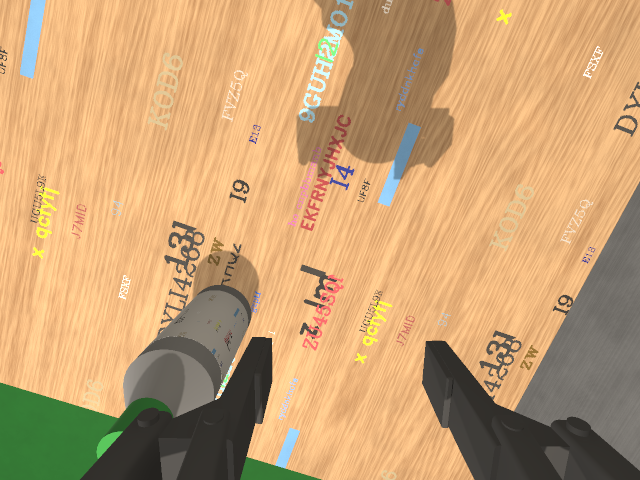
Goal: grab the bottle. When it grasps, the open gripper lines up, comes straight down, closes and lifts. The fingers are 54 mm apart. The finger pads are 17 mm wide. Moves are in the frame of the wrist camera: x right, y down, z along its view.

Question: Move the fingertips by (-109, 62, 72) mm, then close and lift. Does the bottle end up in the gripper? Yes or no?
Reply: Yes
